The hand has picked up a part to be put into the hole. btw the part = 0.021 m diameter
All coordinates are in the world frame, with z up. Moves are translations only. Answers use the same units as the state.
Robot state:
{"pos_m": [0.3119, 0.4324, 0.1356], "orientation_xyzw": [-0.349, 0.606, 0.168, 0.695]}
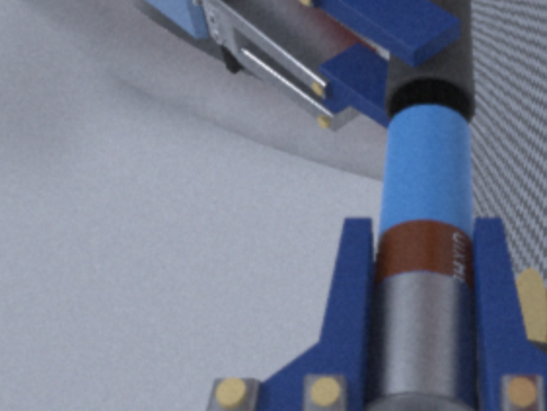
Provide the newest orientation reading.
[-0.349, 0.606, 0.168, 0.695]
